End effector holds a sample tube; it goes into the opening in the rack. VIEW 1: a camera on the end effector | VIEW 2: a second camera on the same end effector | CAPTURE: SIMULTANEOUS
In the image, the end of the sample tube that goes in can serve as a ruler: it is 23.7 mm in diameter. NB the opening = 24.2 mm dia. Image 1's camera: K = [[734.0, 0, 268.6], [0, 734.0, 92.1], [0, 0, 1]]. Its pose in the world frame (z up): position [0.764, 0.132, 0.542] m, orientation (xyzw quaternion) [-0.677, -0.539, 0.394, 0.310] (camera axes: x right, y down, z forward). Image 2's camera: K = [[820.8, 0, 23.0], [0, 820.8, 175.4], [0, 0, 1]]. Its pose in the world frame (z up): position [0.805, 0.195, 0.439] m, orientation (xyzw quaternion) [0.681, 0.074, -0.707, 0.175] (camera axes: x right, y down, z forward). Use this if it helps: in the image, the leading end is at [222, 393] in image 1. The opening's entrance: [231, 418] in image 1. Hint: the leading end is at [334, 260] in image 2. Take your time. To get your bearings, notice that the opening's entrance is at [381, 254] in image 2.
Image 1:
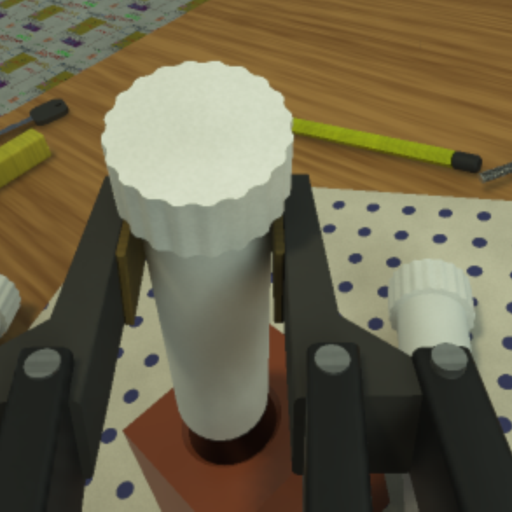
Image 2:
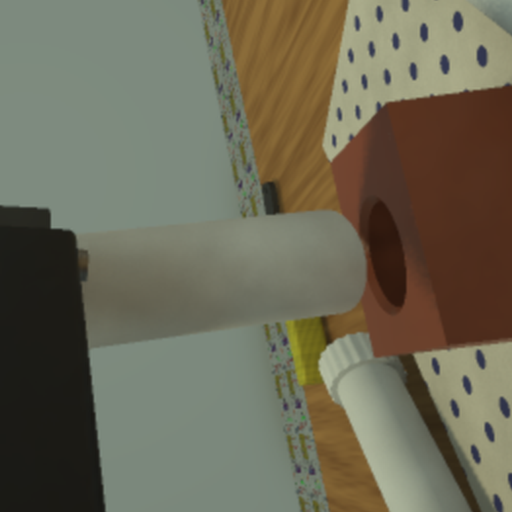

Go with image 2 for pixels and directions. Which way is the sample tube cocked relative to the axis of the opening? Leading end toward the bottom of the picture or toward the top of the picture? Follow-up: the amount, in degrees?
Down, 0.3 degrees
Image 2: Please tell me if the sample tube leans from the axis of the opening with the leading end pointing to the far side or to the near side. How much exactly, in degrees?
Far side, 20.1 degrees
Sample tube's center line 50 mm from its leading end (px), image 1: [214, 301]
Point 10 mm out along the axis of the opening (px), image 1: [222, 394]
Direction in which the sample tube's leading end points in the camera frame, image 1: [-0.01, 0.69, 0.73]
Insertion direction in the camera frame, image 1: [0.20, 0.84, 0.50]
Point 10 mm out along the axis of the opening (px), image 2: [336, 260]
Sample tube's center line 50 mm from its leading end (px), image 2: [134, 284]
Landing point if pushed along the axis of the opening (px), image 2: [381, 255]
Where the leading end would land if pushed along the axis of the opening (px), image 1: [231, 418]
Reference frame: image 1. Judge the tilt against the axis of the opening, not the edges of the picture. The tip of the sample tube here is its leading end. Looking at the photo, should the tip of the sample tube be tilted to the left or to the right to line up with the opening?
To the right.
